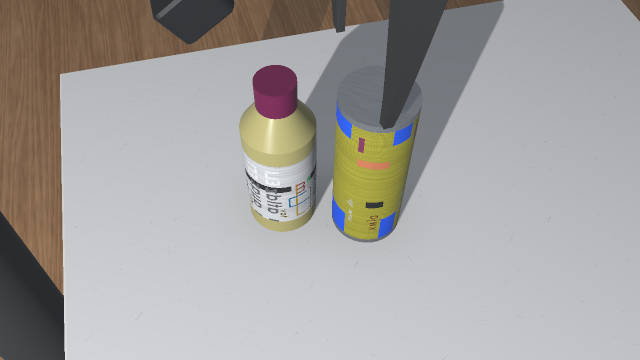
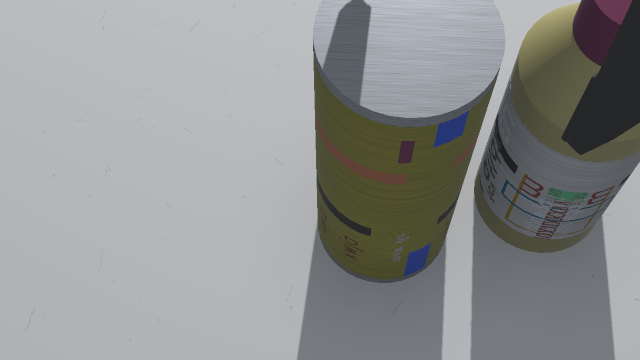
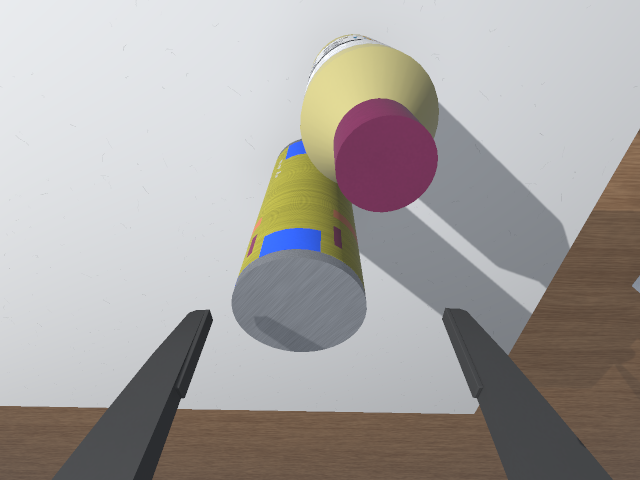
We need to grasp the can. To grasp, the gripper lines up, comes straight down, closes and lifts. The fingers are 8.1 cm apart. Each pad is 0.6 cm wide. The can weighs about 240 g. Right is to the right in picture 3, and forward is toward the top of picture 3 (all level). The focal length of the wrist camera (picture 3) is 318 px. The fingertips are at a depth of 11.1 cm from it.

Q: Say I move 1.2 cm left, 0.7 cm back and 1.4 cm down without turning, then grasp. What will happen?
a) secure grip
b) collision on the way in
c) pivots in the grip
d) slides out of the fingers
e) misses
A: a

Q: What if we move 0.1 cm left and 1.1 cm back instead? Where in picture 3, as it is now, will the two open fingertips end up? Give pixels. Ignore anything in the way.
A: (214, 333) and (434, 332)

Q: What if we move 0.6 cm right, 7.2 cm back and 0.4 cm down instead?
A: (254, 407) and (420, 407)

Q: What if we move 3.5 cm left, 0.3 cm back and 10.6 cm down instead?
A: (205, 189) and (333, 187)

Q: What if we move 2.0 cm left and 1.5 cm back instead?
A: (165, 340) and (379, 339)
